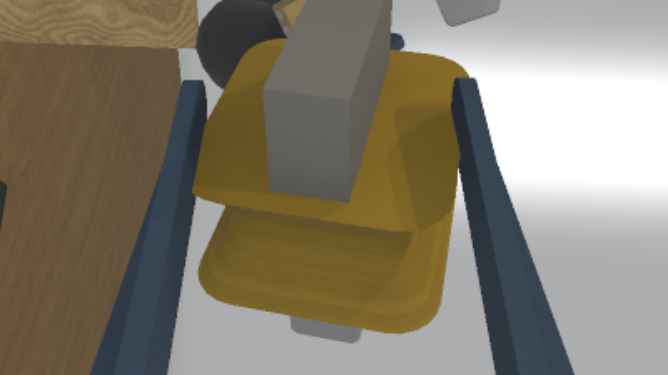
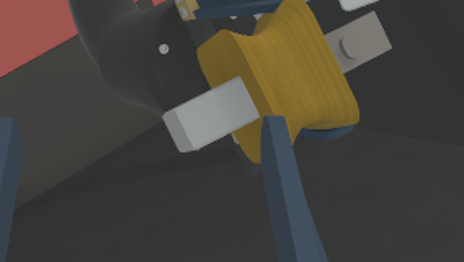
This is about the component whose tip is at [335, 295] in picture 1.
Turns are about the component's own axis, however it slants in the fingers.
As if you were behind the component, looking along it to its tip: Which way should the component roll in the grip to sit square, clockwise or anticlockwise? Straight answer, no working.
anticlockwise

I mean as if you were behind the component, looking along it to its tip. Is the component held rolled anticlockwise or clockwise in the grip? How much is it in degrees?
clockwise, 13°

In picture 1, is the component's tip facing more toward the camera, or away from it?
away
